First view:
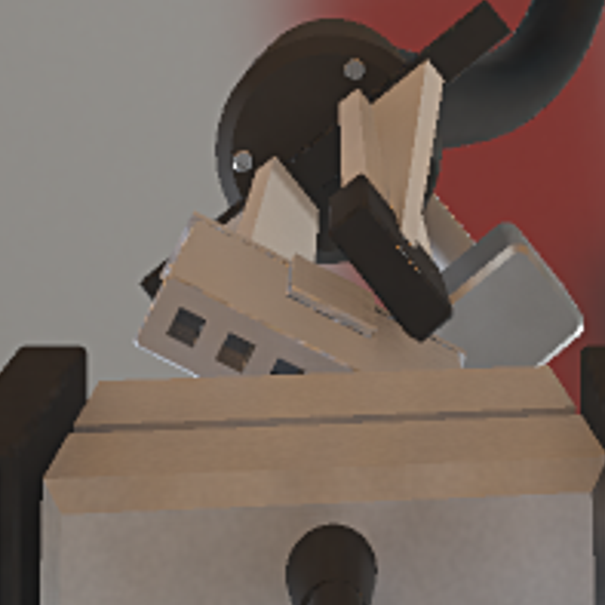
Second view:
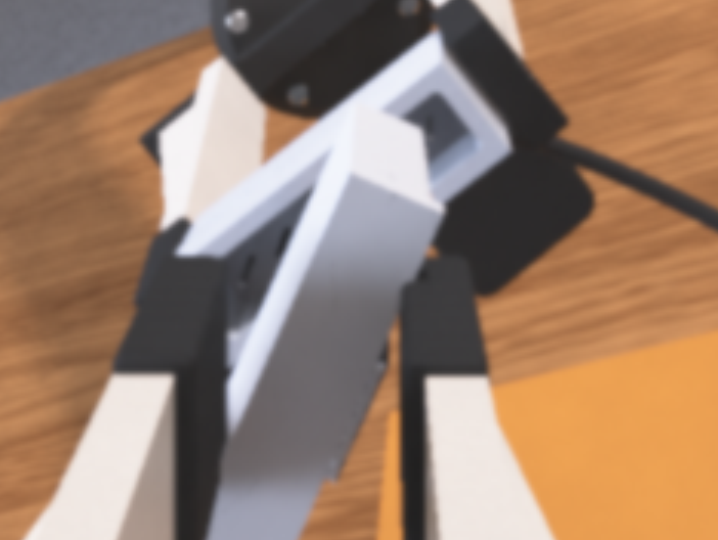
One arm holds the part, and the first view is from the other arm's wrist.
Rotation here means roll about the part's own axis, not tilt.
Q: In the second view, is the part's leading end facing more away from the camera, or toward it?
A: away
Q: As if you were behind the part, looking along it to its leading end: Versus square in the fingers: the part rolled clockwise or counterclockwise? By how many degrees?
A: 24° clockwise
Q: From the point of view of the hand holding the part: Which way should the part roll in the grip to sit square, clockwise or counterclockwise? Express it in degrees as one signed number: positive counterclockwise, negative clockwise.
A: 24
